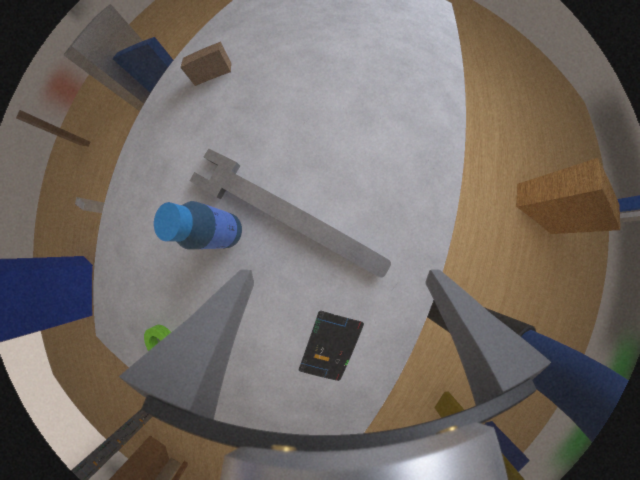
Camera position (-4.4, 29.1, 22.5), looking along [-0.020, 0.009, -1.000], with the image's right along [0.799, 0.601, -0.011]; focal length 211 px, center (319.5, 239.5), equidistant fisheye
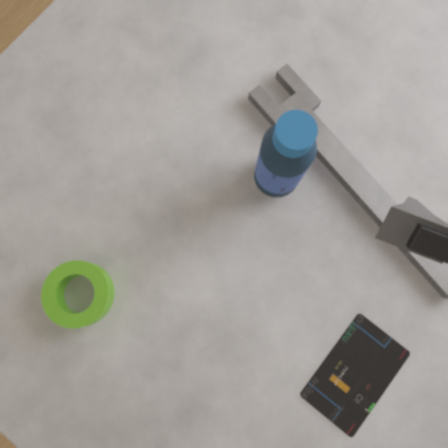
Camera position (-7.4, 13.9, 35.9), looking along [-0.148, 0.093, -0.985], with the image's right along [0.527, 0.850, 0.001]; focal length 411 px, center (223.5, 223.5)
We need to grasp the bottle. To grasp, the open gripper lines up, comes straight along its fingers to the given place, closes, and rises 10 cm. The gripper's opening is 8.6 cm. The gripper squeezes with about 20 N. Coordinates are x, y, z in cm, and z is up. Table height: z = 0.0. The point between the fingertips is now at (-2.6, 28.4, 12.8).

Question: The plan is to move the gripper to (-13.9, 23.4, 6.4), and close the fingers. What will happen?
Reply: It's held firmly, and lifts cleanly.
